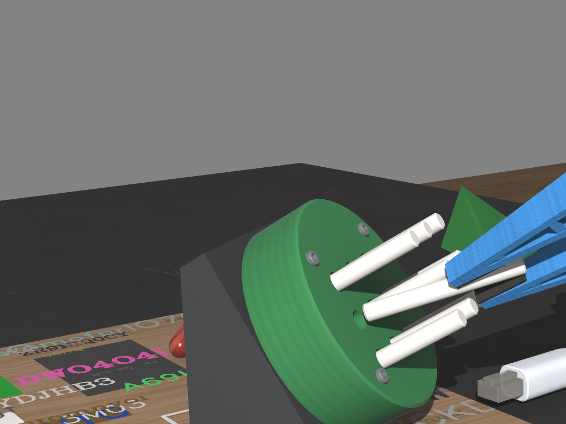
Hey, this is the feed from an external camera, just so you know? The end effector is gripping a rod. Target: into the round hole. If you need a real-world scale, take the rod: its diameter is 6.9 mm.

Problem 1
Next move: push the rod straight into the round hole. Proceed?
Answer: Not yet. Swing the rod's tail end 12° up in the image and 18° towards the camera, pivoting on its tip. Shift the rod 1 mm down in the image and 1 mm towards the camera. Then push it straight in.
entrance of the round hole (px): (359, 320)
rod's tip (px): (364, 313)
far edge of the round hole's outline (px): (363, 318)
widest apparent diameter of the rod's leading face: 15 px
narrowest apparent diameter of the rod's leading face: 2 px
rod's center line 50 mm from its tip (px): (496, 272)
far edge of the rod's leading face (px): (365, 312)
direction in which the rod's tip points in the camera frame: [-0.94, 0.31, 0.16]
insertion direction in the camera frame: [-0.76, 0.48, 0.44]
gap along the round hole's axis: 3 mm
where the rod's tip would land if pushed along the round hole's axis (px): (358, 316)
